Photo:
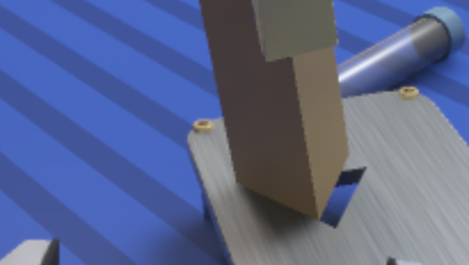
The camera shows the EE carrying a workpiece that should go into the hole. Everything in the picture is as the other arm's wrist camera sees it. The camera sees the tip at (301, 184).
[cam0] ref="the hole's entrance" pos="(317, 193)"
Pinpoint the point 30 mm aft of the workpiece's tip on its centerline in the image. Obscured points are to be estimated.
(282, 76)

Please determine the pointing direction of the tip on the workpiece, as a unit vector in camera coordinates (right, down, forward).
[0.15, 0.82, 0.55]

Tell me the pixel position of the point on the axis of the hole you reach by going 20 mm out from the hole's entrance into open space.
(313, 119)

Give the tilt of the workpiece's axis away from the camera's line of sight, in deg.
58°

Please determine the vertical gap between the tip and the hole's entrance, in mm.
1 mm

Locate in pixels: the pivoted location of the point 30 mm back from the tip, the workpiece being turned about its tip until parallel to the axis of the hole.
(294, 72)

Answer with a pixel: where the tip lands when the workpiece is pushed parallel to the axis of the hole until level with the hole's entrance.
(301, 189)

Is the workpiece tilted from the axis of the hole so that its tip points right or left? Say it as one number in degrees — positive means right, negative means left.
5

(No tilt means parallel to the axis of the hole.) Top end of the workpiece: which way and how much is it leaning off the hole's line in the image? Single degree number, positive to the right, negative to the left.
-5°

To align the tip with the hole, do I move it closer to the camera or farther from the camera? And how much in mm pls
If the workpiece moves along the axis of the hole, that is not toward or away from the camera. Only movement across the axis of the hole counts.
Closer, 2 mm

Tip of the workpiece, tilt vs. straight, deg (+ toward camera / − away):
-3°

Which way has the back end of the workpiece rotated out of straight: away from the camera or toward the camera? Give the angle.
Toward the camera, 3°

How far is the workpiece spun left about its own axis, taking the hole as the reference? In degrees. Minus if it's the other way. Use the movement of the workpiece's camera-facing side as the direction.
0

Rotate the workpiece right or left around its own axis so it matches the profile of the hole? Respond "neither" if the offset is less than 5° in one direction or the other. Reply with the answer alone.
neither

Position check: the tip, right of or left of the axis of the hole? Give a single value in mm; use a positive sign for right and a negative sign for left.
-4

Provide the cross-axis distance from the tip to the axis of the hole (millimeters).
4 mm
